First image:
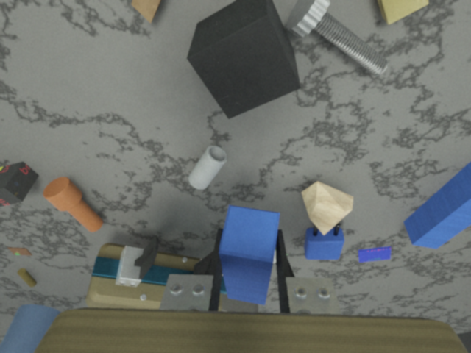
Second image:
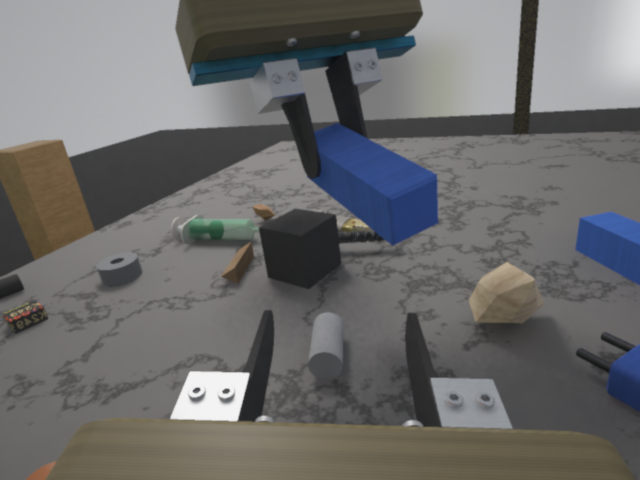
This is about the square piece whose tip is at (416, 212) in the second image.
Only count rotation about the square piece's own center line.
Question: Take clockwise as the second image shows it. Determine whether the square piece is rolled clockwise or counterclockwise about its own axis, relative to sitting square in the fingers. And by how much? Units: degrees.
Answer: Counterclockwise, 9°
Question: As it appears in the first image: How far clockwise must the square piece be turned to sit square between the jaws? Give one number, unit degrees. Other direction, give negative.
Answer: -9
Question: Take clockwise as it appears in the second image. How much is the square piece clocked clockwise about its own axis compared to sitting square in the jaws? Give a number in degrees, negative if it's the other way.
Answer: -9
